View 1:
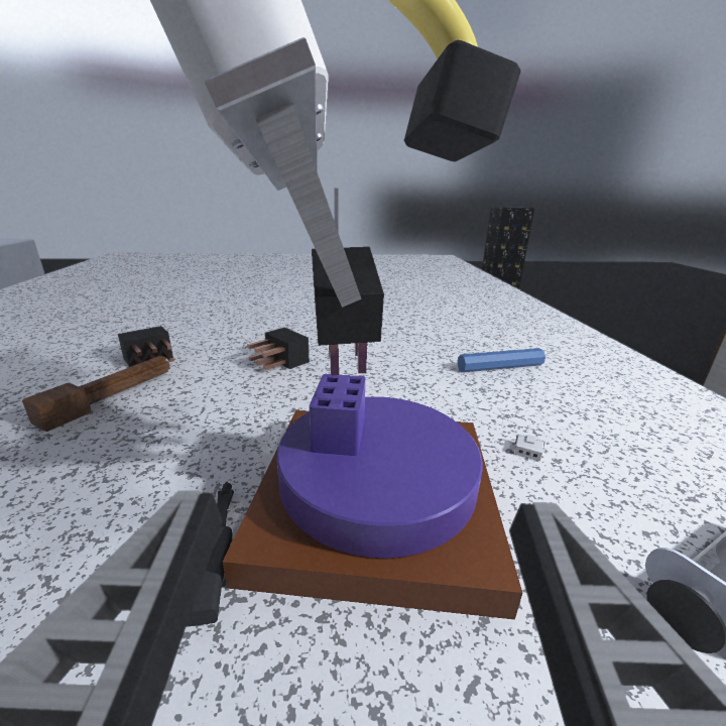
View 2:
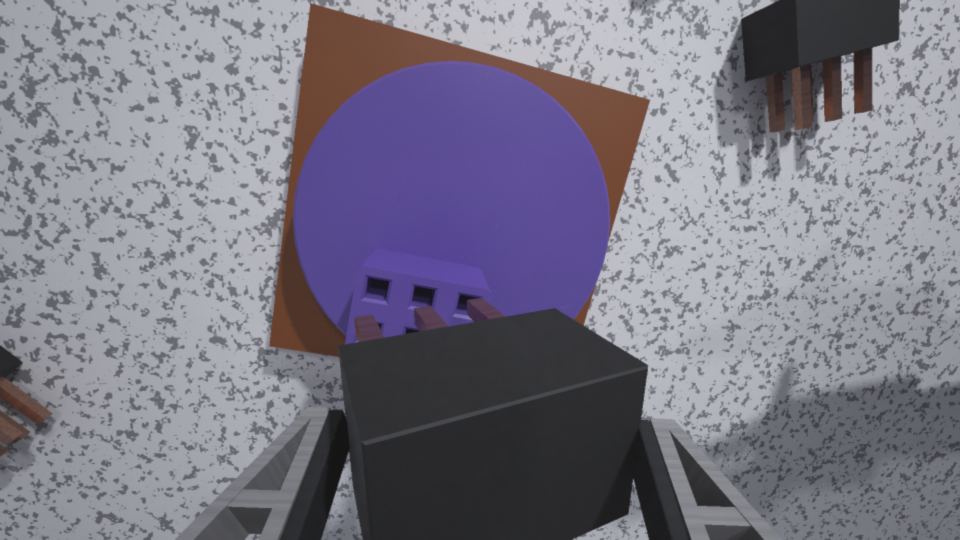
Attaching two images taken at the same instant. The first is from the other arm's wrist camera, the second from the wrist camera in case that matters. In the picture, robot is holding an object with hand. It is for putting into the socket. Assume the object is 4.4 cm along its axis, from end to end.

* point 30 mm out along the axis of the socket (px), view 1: (339, 333)
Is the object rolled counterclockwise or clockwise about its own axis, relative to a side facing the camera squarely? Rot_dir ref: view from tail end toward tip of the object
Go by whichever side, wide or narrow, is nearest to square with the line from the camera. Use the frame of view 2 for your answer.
clockwise
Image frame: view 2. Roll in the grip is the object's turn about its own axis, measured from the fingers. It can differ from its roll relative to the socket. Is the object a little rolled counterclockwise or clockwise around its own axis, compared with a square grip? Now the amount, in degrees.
counterclockwise, 1°
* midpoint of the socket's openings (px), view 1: (339, 390)
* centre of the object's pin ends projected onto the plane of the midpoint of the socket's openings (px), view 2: (425, 309)
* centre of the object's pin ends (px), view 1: (345, 353)
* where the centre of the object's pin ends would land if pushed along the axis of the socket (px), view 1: (345, 392)
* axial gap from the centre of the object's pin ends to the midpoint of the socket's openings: 20 mm
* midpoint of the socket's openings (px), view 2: (418, 319)
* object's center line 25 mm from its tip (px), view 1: (345, 309)
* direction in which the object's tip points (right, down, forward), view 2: [-0.41, -0.26, 0.87]
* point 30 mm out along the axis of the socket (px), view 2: (412, 374)
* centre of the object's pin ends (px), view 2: (423, 340)
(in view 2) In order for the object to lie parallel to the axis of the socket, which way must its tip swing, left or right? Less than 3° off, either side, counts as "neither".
right
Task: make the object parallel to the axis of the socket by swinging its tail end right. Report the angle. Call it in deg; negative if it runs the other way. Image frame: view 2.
-18
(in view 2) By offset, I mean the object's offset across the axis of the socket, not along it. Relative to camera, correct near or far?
Far
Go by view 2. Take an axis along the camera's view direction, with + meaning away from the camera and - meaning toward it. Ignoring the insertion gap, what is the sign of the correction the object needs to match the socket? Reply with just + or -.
+
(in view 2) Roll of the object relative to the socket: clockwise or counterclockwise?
counterclockwise
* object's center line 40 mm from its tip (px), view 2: (508, 464)
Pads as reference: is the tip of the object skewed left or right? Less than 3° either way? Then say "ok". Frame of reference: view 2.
left
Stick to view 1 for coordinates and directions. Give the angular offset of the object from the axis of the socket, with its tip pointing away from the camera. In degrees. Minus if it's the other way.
18
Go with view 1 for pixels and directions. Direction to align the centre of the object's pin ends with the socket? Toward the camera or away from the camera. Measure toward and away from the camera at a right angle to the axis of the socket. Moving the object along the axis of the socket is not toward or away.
away
